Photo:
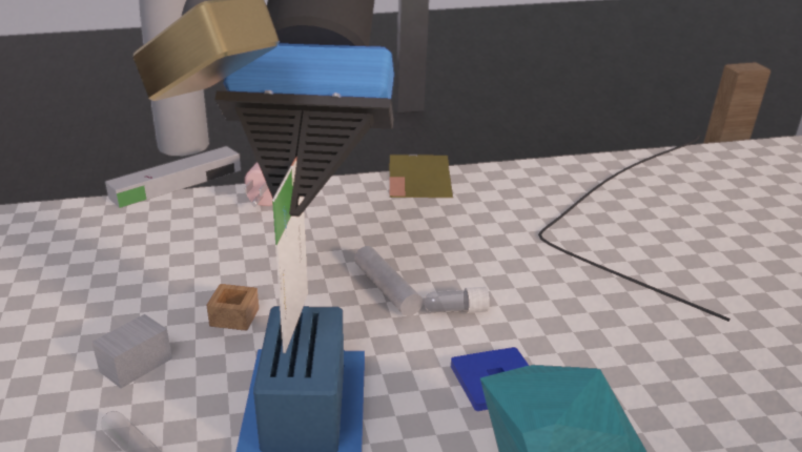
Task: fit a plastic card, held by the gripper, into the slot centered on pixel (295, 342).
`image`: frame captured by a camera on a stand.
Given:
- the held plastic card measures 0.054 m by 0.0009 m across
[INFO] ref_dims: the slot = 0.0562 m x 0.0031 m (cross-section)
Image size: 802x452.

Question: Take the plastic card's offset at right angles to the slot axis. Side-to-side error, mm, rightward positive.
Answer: 1.1 mm
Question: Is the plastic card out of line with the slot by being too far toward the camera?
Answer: No
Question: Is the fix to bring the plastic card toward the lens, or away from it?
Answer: Toward the lens, 6.1 mm.
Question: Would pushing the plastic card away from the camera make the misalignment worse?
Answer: Yes
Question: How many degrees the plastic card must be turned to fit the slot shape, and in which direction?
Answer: 8° counterclockwise
